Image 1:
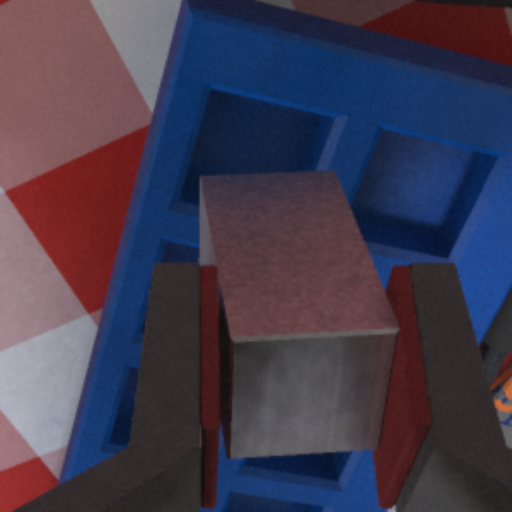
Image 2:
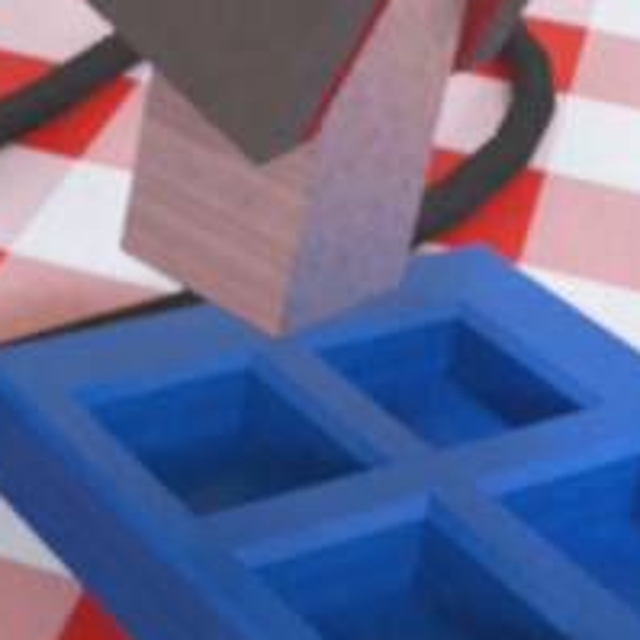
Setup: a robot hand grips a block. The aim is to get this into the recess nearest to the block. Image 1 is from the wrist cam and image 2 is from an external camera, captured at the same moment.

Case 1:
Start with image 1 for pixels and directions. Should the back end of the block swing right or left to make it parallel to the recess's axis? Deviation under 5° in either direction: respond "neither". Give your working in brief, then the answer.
Tip at [263, 229]
30 mm back along its center line: [300, 362]
If it were straight, that would be at [287, 358]
The difference has a component of 12.1 px right
At about 8.34 px/mm, that's 12.1 / 8.34 = 1.5 mm
Its back end leans asin(1.5 / 30) = 3° that way, so its tip points left
Final answer: neither
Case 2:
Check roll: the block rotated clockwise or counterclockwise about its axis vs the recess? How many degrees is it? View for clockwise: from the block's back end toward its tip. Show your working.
Across its tip, its midline runs from [201, 232] to [325, 226]
Matched to the recess, that would run from [204, 218] to [322, 239]
So it's rolled about 15° counterclockwise
Final answer: counterclockwise, 15°
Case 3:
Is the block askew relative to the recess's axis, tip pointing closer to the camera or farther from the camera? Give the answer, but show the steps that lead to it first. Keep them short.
If it were straight, the block would be seen about 32° from end-on
It's seen about 34° from end-on
Its back end leans 34 - 32 = 2° farther from the camera, so its tip points closer to the camera
Final answer: closer
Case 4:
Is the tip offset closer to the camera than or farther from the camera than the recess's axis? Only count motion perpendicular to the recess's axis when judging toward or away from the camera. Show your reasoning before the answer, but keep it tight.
Image 1: tip at [263, 229], recess at [255, 164]
Image 2: tip at [258, 270], recess at [227, 426]
Let g be the gap along the axis, d the offset away from image 1's camera, and s the offset to the right in image 1
s ≈ -0.5 mm
In image 1 it looks 9.3 mm out along the axis: 0.47 g + 0.88 d = 9.3
In image 2 it looks 14.6 mm out along the axis: 0.85 g - 0.21 d + 0.48 s = 14.6
Solving: g = 17.7 mm, d = 1.1 mm
Final answer: farther
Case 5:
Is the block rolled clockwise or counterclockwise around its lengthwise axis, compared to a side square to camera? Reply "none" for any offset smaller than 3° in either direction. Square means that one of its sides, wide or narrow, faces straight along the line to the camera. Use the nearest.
clockwise
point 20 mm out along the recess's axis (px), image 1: [267, 230]
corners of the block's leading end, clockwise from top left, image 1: [202, 177], [330, 171], [320, 277], [201, 283]
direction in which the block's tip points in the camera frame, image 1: [-0.09, -0.61, 0.78]
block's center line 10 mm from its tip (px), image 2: [278, 174]
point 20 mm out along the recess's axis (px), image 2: [254, 244]
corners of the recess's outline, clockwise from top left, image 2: [83, 394], [250, 354], [374, 459], [200, 506]
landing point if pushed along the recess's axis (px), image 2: [234, 432]
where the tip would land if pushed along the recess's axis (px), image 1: [253, 171]
